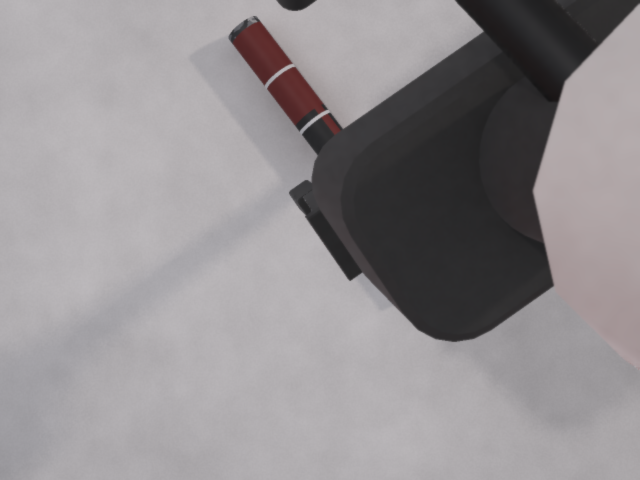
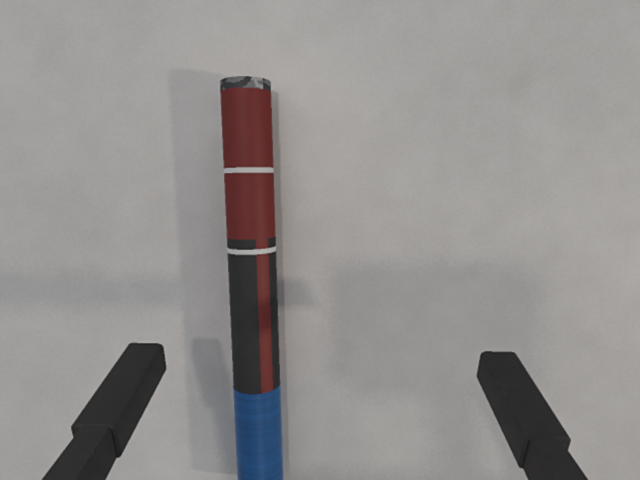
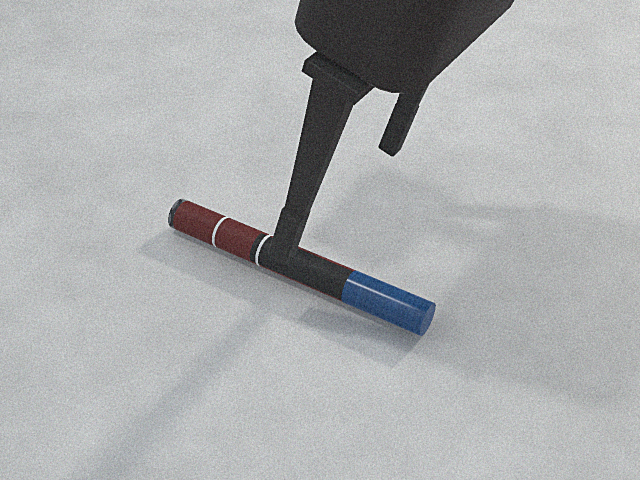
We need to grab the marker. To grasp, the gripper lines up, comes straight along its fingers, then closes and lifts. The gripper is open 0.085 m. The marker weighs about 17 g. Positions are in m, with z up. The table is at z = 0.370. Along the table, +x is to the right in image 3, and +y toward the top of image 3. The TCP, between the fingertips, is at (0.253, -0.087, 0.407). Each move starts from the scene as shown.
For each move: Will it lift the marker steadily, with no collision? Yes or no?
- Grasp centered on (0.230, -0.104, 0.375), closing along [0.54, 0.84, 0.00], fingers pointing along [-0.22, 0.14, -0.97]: Yes
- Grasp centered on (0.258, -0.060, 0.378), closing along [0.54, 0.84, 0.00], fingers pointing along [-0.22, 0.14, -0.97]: No
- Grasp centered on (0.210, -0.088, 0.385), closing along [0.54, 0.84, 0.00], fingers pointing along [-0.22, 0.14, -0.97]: No
